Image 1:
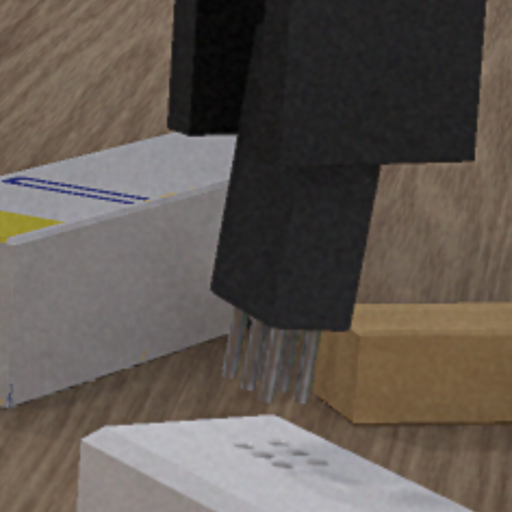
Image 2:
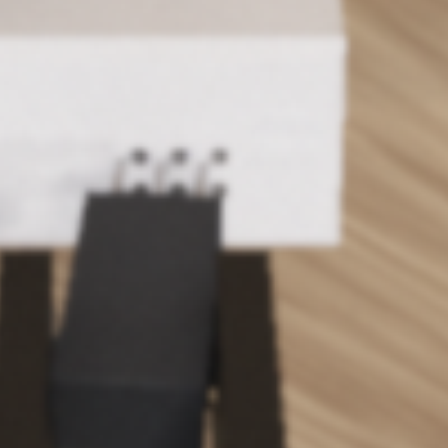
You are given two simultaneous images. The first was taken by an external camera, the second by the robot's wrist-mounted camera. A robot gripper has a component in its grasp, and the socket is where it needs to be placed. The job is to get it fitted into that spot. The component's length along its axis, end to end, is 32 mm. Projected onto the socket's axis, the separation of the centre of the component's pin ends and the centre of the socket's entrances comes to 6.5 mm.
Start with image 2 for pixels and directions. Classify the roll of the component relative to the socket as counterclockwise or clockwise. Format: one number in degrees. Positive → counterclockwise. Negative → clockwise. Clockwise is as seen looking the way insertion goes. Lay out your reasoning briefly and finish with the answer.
Across its tip, its midline runs from (115, 179) to (208, 184)
Matched to the socket, that would run from (115, 180) to (208, 183)
So it's rolled about 1° clockwise
Final answer: -1
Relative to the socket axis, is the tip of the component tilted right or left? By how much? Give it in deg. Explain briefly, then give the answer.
Tip at (162, 181)
30 mm back along its center line: (129, 408)
If it were straight, that would be at (155, 382)
The difference has a component of 25.1 px left
At about 13.36 px/mm, that's 25.1 / 13.36 = 1.9 mm
Its rear end leans asin(1.9 / 30) = 4° that way, so its tip points right
Final answer: 4° right
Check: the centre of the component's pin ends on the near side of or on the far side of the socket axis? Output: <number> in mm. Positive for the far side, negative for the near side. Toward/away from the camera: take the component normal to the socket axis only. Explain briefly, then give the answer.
Image 2: tip at (162, 181), socket at (178, 175)
Image 1: tip at (264, 389), socket at (281, 453)
Let g be the gap along the axis, d the offset away from image 2's camera, and s the offset to the right in image 2
s ≈ -1.4 mm
In image 2 it looks 0.6 mm out along the axis: 0.49 g + 0.87 d + 0.01 s = 0.6
In image 1 it looks 5.6 mm out along the axis: 0.97 g + 0.12 d + 0.21 s = 5.6
Solving: g = 6.4 mm, d = -2.9 mm
Final answer: -2.9
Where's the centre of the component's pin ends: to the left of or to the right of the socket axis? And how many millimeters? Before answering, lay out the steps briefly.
Tip at (162, 181), socket at (178, 175)
Gap along the axis ≈ 6.5 mm
Pushed straight in, it lands at (163, 145)
Its miss has a component of 16.4 px left
Scale that way ≈ 11.37 px/mm
Offset = 16.4 / 11.37 = 1.4 mm
Final answer: 1.4 mm left
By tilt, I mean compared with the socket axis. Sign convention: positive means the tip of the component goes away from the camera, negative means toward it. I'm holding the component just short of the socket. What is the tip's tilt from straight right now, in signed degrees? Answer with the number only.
-5
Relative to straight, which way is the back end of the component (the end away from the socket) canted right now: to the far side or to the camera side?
Far side
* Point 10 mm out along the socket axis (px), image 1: (289, 344)
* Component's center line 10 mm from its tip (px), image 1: (284, 280)
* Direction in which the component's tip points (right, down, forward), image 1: [-0.16, 0.95, 0.28]
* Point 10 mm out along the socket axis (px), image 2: (177, 233)
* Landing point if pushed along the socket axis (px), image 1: (259, 459)
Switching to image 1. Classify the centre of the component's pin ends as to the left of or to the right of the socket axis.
Left
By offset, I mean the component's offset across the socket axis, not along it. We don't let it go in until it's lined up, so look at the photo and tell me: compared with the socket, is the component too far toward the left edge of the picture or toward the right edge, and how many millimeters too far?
Toward the left edge, 1.9 mm
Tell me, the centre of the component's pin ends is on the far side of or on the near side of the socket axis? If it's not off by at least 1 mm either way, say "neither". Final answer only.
Near side
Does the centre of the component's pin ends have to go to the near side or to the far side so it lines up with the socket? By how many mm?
2.7 mm to the far side
